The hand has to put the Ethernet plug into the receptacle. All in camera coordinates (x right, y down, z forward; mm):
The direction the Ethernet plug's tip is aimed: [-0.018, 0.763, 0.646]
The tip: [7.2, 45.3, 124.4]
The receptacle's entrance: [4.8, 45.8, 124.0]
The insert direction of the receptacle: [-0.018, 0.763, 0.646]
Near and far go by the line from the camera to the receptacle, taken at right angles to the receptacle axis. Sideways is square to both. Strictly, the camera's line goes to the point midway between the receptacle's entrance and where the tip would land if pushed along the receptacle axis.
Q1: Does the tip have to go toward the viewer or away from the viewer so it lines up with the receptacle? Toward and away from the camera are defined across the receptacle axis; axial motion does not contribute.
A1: Toward
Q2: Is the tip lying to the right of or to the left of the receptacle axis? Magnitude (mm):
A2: Right, 2 mm
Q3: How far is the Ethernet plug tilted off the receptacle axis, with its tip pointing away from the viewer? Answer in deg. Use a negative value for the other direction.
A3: 0
